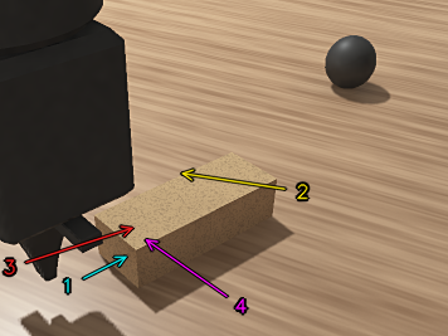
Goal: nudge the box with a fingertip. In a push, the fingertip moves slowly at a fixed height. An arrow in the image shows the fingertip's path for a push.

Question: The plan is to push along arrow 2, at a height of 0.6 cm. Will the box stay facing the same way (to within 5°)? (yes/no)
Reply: no
